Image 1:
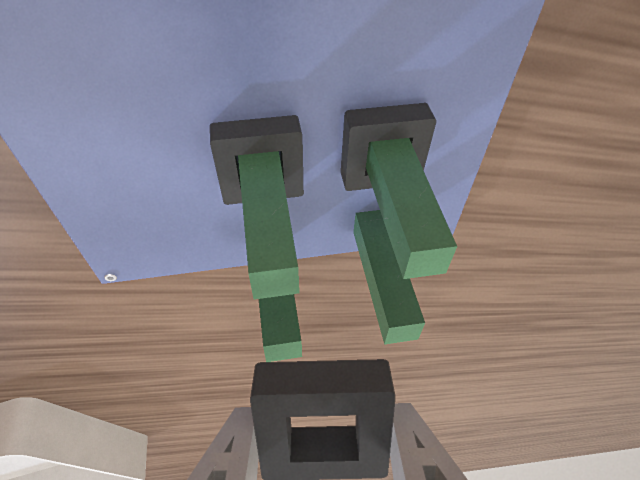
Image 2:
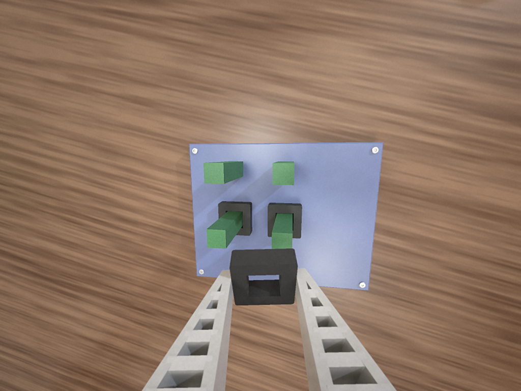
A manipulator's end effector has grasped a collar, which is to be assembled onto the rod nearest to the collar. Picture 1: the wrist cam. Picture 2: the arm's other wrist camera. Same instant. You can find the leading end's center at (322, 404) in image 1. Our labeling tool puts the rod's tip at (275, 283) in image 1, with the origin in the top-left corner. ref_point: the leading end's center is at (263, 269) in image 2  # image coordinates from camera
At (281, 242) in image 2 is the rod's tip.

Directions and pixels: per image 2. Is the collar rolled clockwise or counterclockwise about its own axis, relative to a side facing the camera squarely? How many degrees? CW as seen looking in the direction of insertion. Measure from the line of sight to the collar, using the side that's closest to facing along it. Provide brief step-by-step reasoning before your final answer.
Across its leading end, its midline runs from (234, 270) to (293, 269)
Square to the camera, that would run from (234, 270) to (293, 269)
So it's rolled about 0°
=> 0°
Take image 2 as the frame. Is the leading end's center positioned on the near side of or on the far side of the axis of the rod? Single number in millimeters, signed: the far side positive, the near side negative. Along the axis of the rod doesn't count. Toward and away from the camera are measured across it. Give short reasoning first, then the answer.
Image 2: leading end at (263, 269), rod at (281, 242)
Image 1: leading end at (322, 404), rod at (275, 283)
Let g be the gap along the axis, d the offset away from image 2's camera, and s the offset to the right in image 2
s ≈ -6.3 mm
In image 2 it looks 12.3 mm out along the axis: 0.39 g + 0.92 d + 0.06 s = 12.3
In image 1 it looks 25.3 mm out along the axis: 0.84 g - 0.54 d - 0.09 s = 25.3
Solving: g = 30.1 mm, d = 1.0 mm
=> 1.0
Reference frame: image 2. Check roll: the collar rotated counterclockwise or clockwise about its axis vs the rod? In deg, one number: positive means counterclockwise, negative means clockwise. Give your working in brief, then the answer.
Across its leading end, its midline runs from (234, 270) to (293, 269)
Matched to the rod, that would run from (234, 270) to (293, 269)
So it's rolled about 0°
=> 0
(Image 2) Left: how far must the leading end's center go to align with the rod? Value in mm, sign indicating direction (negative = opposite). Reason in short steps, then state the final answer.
Leading end at (263, 269), rod at (281, 242)
Gap along the axis ≈ 30.2 mm
Pushed straight on, it lands at (270, 242)
Its miss has a component of 11.2 px left
Scale that way ≈ 1.78 px/mm
Offset = 11.2 / 1.78 = 6.3 mm
=> -6.3
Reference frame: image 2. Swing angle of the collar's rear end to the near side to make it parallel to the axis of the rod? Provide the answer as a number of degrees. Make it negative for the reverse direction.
20
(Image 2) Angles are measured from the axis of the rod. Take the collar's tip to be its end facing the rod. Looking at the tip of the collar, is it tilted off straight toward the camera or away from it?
Toward
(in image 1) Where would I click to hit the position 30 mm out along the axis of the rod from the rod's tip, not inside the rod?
(291, 408)
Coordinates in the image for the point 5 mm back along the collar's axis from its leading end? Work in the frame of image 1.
(323, 426)
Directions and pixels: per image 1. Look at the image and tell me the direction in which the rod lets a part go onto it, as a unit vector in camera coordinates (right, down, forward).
[-0.16, -0.79, 0.60]
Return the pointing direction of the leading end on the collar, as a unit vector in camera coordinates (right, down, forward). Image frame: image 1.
[-0.01, -0.52, 0.85]
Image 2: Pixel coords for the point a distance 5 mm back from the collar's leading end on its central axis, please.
(263, 279)
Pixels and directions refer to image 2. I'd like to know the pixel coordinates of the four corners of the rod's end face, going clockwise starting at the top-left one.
(271, 232), (292, 233), (292, 253), (271, 251)
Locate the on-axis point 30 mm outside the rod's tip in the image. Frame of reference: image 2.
(278, 270)
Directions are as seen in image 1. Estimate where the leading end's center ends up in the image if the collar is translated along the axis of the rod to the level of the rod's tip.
(301, 280)
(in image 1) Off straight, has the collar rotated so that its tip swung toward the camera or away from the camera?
Away from the camera
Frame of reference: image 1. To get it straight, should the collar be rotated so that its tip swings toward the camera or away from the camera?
Toward the camera
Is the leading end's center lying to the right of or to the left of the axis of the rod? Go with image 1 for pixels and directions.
right
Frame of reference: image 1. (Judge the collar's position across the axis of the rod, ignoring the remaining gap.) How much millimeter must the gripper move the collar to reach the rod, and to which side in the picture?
6.4 mm to the left
